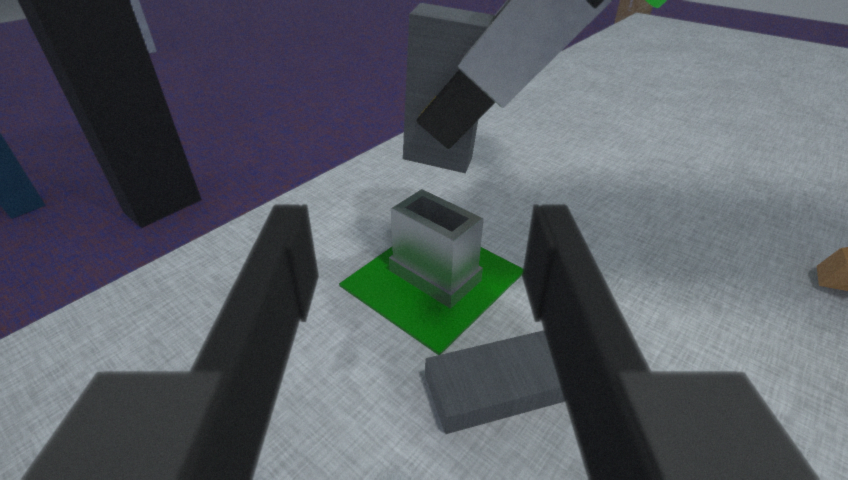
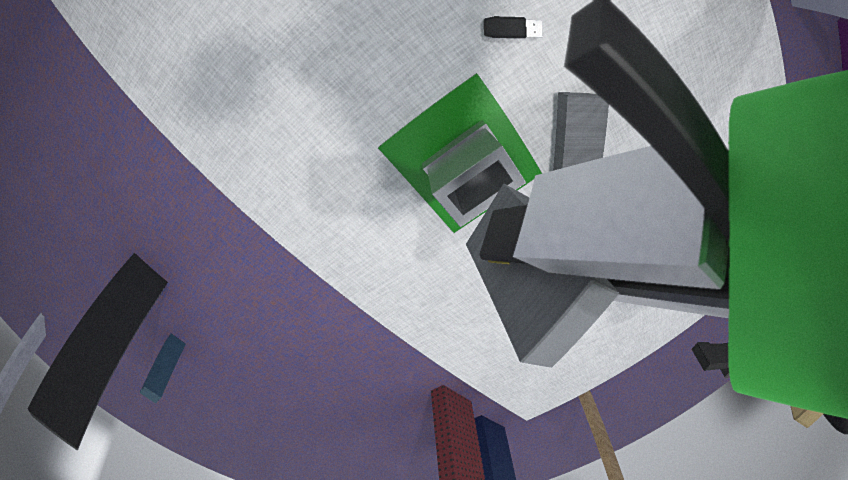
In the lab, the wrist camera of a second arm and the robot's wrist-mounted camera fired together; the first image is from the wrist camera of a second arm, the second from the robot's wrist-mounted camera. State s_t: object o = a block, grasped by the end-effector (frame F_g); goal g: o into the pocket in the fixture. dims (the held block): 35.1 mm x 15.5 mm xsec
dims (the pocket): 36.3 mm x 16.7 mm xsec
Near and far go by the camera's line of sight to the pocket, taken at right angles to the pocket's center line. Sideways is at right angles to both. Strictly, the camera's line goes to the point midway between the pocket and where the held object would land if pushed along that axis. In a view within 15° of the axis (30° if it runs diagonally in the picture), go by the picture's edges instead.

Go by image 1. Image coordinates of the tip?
(437, 159)

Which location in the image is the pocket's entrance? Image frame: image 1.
(436, 212)

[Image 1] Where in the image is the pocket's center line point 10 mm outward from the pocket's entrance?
(436, 198)

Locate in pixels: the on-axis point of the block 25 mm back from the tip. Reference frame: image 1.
(442, 117)

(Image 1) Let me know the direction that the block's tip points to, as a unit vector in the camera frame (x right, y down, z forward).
[-0.07, 0.72, 0.69]

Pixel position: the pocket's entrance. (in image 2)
(480, 188)

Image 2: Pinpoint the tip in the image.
(496, 220)

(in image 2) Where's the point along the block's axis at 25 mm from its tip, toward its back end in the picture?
(515, 246)

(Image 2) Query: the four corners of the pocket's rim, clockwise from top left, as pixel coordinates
(446, 195), (498, 159), (513, 181), (463, 215)

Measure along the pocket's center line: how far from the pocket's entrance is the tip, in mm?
36.0 mm

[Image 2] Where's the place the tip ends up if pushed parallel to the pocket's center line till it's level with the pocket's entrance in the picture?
(480, 188)

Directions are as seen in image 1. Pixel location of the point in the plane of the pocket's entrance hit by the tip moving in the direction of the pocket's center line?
(436, 213)

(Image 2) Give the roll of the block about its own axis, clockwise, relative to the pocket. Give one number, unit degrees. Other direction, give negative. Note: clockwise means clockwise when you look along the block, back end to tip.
-24.2

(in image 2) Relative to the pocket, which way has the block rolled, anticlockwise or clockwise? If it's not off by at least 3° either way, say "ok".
Anticlockwise

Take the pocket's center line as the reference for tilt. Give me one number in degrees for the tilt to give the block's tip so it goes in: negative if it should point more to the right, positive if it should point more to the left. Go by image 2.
-5.3°
